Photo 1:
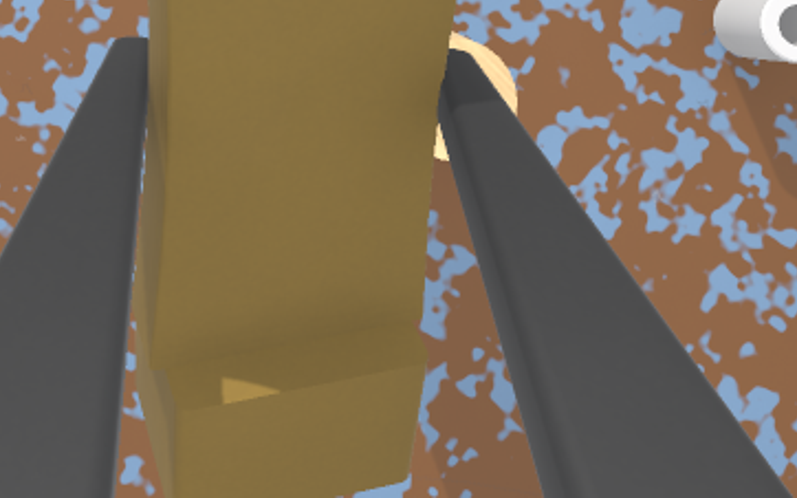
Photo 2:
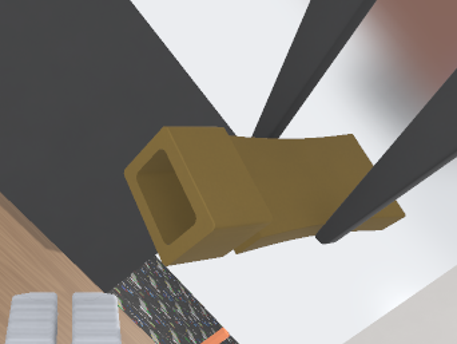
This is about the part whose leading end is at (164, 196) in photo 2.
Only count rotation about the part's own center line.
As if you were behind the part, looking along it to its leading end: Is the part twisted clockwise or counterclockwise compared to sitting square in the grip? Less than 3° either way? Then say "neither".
Counterclockwise
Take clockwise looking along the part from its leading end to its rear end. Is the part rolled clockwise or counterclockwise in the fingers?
Clockwise
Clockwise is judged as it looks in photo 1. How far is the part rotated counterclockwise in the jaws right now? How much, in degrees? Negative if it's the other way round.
+16
